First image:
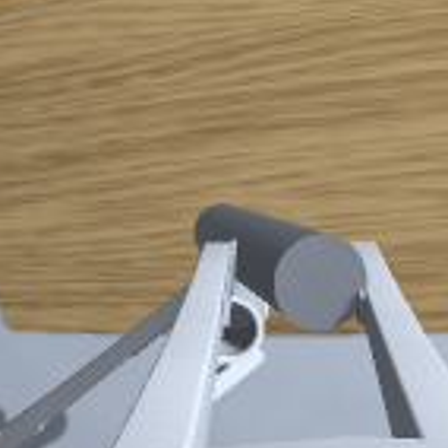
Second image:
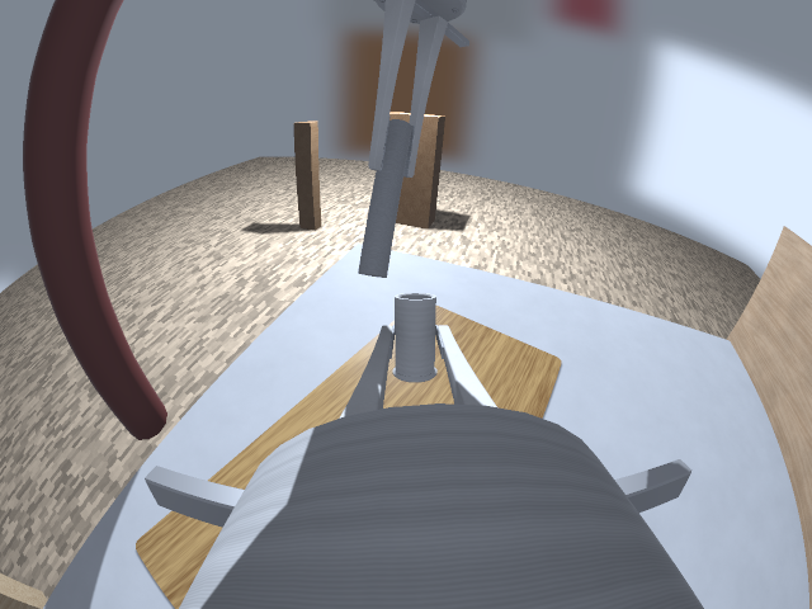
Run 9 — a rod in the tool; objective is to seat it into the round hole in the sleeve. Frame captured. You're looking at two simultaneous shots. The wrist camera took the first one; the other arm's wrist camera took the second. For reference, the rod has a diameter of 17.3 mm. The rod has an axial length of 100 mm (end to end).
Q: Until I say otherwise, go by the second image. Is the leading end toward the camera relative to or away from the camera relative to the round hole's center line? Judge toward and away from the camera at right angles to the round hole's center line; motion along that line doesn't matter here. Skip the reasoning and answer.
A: Away

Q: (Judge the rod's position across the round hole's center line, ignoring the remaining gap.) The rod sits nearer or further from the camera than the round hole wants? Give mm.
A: Further, 20.7 mm.

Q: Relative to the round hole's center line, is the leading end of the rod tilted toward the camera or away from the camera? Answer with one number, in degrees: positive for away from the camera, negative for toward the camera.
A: -10

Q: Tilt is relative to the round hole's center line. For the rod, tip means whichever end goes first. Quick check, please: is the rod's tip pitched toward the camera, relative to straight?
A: Yes

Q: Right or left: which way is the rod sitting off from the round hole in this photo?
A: left

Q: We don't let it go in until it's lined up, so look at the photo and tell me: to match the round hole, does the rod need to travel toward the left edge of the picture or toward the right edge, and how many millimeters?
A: Toward the right edge, 23.8 mm

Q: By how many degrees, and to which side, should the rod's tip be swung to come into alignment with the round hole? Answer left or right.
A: 9 degrees, right
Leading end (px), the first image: (222, 232)
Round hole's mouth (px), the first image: (228, 330)
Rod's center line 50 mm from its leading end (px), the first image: (259, 251)
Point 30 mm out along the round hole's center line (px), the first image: (222, 353)
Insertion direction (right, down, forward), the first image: [0.02, -0.02, 1.00]
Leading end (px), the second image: (372, 275)
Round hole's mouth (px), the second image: (415, 296)
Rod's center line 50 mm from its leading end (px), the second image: (385, 194)
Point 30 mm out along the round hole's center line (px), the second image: (415, 239)
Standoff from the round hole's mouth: 9.1 mm
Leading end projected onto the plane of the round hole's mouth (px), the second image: (372, 290)
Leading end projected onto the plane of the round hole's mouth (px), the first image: (224, 229)
